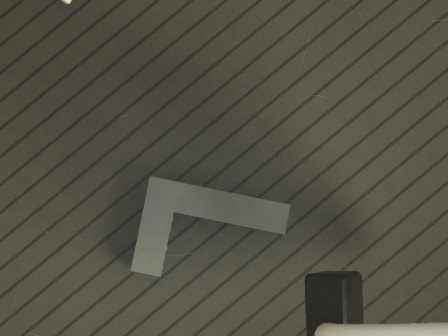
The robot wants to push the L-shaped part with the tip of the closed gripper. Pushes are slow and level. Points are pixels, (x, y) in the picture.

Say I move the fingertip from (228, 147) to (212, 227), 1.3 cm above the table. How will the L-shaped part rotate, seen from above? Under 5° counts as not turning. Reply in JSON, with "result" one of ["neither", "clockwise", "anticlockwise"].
{"result": "clockwise"}
